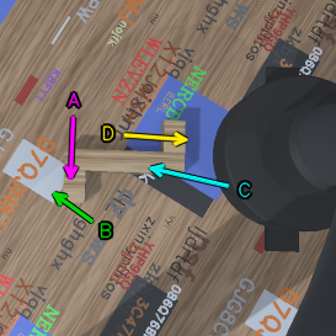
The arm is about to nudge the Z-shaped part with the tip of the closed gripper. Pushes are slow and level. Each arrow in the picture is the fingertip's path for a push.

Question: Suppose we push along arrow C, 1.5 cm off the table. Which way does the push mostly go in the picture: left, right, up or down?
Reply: left

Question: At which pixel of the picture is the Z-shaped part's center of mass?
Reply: [124, 162]

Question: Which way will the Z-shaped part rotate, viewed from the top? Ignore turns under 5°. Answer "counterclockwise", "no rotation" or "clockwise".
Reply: no rotation
